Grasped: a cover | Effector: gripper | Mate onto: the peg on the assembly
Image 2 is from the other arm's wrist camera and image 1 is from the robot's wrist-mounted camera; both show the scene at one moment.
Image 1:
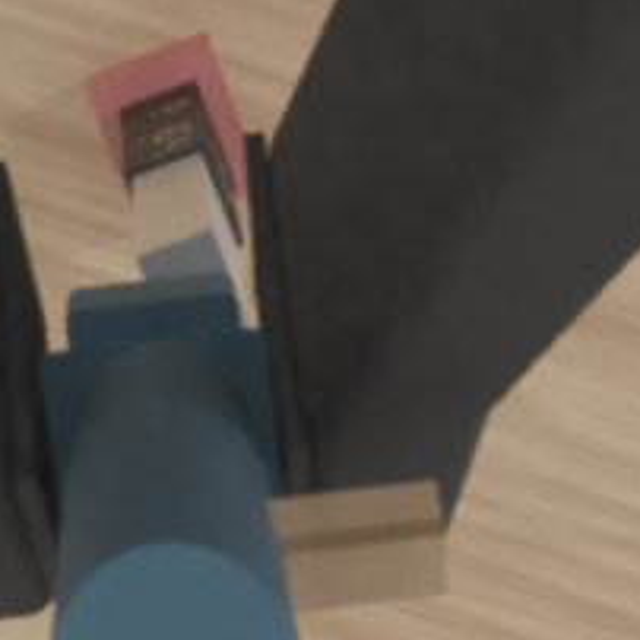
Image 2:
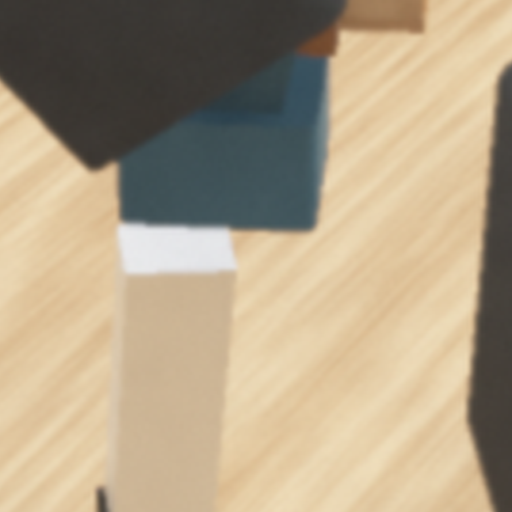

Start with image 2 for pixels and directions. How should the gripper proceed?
Tilt the cover's rear end 5 degrees right, pivoting on its leading end. Turn it 14 degrees counterclockwise, as seen from its rear end. Move the cover 2.9 mm left and 2.9 mm away from the camera. Then slide it straight on.
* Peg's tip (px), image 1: (193, 293)
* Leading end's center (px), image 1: (161, 375)
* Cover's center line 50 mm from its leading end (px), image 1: (173, 606)
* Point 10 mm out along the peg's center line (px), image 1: (198, 335)
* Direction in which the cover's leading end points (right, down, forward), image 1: [-0.08, -0.29, 0.95]
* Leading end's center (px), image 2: (225, 186)
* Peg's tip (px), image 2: (176, 247)
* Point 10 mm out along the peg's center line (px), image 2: (185, 123)
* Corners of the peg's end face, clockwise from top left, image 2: (117, 225), (225, 222), (237, 269), (125, 273)
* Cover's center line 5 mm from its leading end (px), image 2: (224, 120)
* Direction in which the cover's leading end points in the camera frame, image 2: [0.06, 0.78, 0.62]
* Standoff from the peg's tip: 7.2 mm
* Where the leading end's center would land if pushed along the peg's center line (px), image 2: (218, 275)
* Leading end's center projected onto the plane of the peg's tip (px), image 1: (159, 343)
